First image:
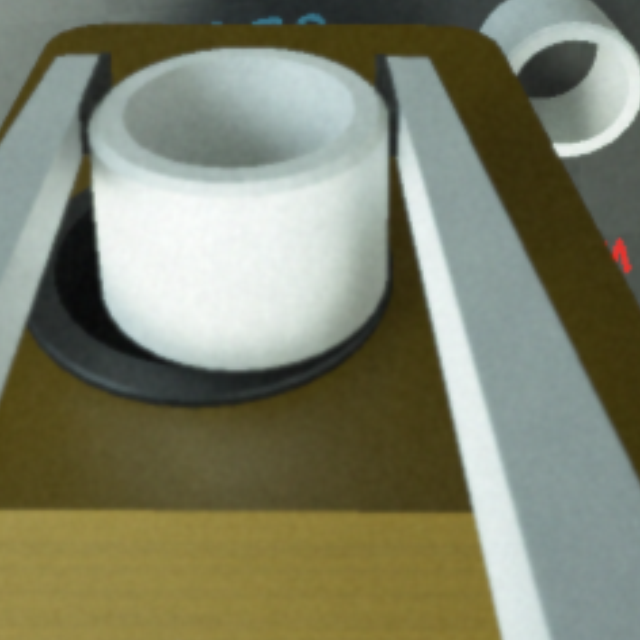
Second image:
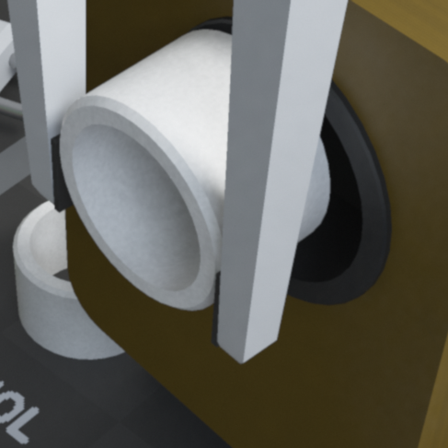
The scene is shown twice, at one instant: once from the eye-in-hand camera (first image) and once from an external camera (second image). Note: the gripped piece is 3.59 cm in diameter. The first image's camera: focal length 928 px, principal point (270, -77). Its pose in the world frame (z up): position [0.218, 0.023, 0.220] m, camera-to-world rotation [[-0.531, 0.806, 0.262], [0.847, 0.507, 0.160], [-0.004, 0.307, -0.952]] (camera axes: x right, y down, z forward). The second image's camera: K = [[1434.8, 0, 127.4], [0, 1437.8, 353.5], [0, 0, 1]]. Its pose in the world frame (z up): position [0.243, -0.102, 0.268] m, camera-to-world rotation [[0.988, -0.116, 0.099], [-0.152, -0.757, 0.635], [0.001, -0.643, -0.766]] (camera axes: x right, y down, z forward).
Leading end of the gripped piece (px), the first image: (245, 264)
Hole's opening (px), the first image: (208, 252)
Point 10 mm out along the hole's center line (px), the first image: (207, 187)
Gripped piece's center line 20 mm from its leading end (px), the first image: (239, 125)
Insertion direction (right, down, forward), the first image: [0.00, 0.95, 0.31]
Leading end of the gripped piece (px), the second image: (242, 137)
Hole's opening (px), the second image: (267, 168)
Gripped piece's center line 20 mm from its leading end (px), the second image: (147, 200)
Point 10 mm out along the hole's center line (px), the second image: (219, 198)
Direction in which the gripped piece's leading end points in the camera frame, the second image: [0.74, -0.53, 0.42]
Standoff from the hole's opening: 1 mm
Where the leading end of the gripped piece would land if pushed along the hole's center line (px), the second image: (246, 135)
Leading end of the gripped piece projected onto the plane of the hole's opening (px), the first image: (245, 270)
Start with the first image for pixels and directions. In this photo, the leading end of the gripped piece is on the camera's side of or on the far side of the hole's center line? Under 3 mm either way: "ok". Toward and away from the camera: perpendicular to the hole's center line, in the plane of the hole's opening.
Camera's side
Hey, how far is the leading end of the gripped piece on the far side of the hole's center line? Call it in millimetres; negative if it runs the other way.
-4
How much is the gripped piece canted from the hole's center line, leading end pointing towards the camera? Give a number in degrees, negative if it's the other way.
1
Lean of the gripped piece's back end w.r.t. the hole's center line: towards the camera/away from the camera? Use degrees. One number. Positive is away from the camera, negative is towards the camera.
1
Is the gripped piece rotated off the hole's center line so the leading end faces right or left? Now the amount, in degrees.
Right, 2 degrees
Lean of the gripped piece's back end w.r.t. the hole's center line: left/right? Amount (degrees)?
Left, 2 degrees
